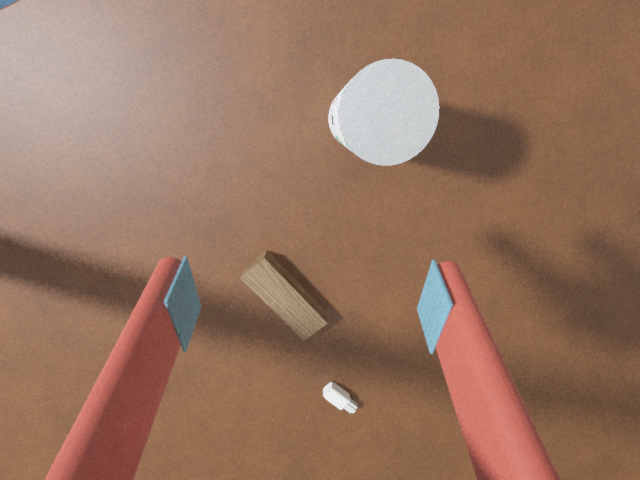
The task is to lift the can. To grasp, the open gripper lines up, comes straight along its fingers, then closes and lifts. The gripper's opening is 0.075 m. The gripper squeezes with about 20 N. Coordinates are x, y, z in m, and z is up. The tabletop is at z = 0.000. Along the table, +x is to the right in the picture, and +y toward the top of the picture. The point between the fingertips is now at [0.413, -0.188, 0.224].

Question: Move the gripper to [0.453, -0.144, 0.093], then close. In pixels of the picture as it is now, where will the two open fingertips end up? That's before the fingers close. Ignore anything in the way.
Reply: [315, 129] and [430, 132]

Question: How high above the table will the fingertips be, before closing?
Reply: 0.093 m

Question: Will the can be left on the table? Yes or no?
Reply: No

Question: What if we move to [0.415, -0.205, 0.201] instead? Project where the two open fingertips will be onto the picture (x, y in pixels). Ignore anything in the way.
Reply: [223, 294] and [408, 296]

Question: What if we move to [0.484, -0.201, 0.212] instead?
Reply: [399, 298] and [595, 300]

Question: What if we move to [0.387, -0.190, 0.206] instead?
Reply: [140, 265] and [340, 268]

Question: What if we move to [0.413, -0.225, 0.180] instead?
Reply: [233, 311] and [388, 313]
